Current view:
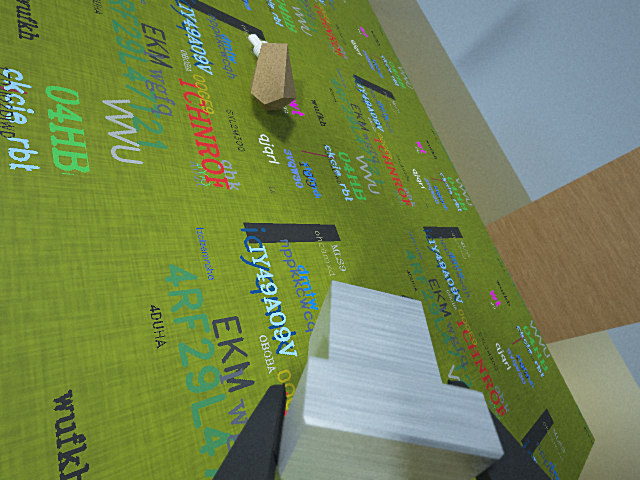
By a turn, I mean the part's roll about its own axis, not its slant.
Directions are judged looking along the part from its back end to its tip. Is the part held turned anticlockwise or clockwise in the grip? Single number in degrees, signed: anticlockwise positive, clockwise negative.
-18.2
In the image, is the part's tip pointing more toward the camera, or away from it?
away
